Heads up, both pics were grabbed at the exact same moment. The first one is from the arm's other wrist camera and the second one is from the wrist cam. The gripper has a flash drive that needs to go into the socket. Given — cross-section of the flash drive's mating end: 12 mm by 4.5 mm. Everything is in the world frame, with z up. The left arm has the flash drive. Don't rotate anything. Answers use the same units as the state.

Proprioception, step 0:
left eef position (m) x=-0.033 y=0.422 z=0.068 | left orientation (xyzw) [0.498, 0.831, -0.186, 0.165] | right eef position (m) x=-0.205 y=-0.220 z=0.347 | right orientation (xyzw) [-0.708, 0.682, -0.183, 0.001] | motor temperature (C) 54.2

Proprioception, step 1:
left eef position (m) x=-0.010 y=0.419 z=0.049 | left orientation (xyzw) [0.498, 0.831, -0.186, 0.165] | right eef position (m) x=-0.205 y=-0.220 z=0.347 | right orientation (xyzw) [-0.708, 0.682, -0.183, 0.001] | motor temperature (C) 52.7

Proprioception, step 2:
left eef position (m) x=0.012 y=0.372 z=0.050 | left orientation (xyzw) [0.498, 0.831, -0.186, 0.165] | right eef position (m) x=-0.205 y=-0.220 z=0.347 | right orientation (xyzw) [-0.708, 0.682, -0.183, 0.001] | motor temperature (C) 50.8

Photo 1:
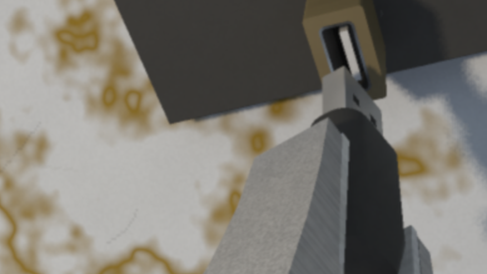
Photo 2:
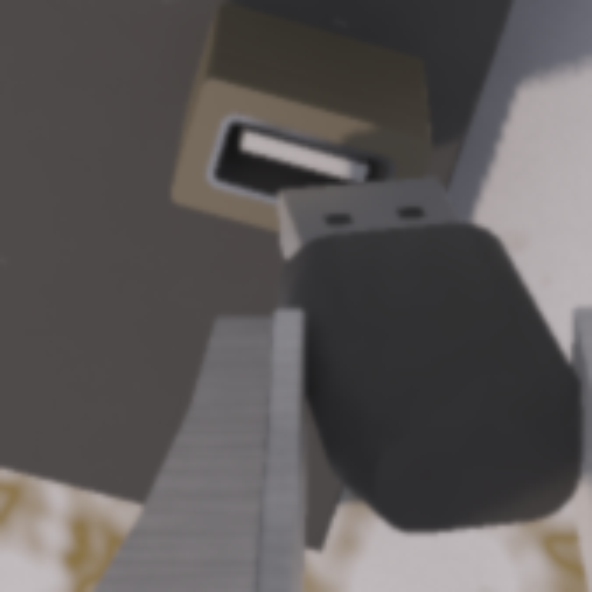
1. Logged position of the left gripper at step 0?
x=-0.033 y=0.422 z=0.068

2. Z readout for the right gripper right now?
0.347 m

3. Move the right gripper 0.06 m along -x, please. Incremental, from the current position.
x=-0.060 y=0.000 z=0.000
